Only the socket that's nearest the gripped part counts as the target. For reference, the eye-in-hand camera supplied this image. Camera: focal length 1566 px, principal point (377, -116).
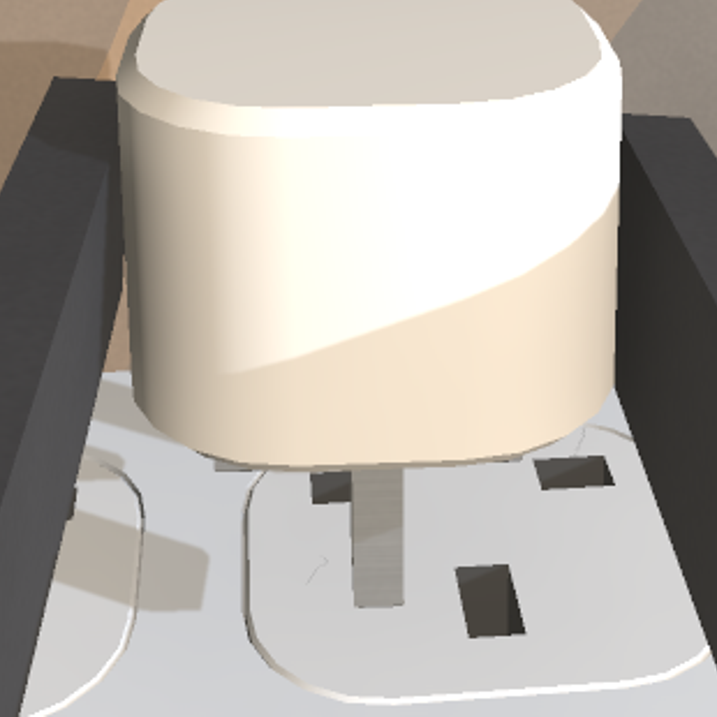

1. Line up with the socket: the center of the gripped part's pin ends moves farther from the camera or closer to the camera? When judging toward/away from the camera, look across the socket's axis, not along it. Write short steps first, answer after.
Leading end at (372, 521), socket at (476, 543)
Gap along the axis ≈ 6.2 mm
Pushed straight in, it lands at (373, 582)
Its miss has a component of 40.3 px closer to the camera
Scale that way ≈ 7.46 px/mm
Offset = 40.3 / 7.46 = 5.4 mm
So: Farther

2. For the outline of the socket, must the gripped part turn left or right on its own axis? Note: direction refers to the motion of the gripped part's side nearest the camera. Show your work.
Across its leading end, its midline runs from (209, 527) to (534, 515)
Matched to the socket, that would run from (209, 531) to (533, 511)
So it's rolled about 2° left
So: Right

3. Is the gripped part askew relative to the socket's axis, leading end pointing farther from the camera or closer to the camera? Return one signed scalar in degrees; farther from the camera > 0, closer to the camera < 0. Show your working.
If it were straight, the gripped part would be seen about 54° from end-on
It's seen about 55° from end-on
Its rear end leans 55 - 54 = 1° farther from the camera, so its leading end points closer to the camera
So: -1

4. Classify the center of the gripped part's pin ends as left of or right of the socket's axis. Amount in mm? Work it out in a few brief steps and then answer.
Leading end at (372, 521), socket at (476, 543)
Gap along the axis ≈ 6.2 mm
Pushed straight in, it lands at (373, 582)
Its miss has a component of 102.7 px left
Scale that way ≈ 11.19 px/mm
Offset = 102.7 / 11.19 = 9.2 mm
So: 9.2 mm left

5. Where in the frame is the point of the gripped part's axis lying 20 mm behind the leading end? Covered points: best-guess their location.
(370, 311)

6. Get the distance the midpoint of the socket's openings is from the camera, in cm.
15.5 cm

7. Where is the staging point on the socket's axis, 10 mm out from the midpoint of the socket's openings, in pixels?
(477, 446)

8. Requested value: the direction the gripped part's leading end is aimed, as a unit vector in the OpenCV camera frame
[0.01, 0.97, 0.23]

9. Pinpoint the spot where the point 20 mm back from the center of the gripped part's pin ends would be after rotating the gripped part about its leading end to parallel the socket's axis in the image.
(370, 314)
